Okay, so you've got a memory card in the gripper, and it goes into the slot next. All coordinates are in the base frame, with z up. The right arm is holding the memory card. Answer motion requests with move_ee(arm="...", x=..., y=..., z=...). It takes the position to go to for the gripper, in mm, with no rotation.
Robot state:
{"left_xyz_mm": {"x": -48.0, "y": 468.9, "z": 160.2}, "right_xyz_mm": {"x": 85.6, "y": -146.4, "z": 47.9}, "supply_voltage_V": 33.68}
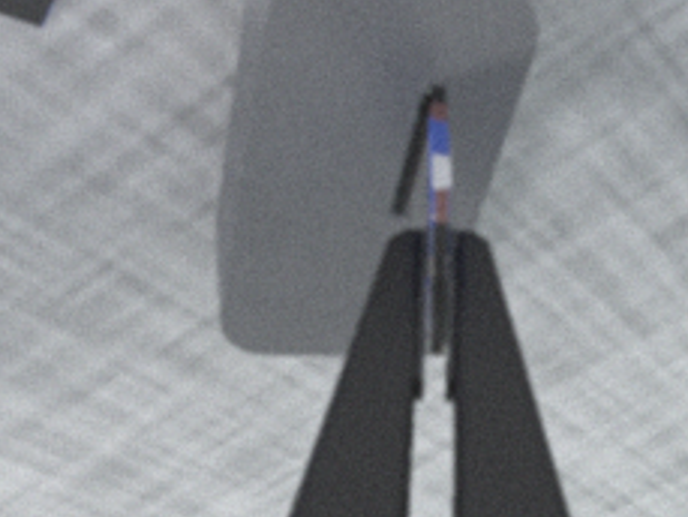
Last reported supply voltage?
33.68 V
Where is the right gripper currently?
{"x": 85.6, "y": -146.4, "z": 47.9}
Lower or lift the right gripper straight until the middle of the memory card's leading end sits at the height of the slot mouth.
move_ee(arm="right", x=85.6, y=-146.4, z=43.0)
